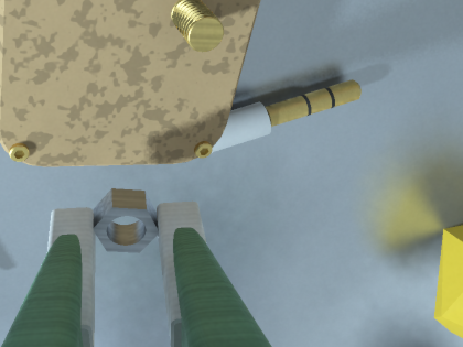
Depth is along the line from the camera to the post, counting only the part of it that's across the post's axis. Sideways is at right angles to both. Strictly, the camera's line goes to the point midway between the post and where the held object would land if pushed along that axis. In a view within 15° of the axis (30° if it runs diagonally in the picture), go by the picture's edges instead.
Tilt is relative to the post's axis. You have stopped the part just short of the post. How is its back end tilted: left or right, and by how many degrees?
Left, 9.6°

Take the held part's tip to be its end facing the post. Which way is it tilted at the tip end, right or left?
right

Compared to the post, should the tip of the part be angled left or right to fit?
Left.

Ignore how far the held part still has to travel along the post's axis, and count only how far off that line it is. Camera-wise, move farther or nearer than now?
Nearer

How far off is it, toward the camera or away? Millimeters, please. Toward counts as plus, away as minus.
-29 mm

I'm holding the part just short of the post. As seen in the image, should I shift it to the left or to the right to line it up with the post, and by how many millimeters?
To the right, 33 mm

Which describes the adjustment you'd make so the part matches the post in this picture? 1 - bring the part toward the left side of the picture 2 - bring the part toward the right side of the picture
2

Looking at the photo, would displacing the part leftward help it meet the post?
No

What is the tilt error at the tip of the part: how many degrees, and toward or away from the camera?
5.5° away from the camera

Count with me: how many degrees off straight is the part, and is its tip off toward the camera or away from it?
5.5 degrees, away from the camera.

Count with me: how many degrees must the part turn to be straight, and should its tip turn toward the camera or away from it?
5.5 degrees, toward the camera.
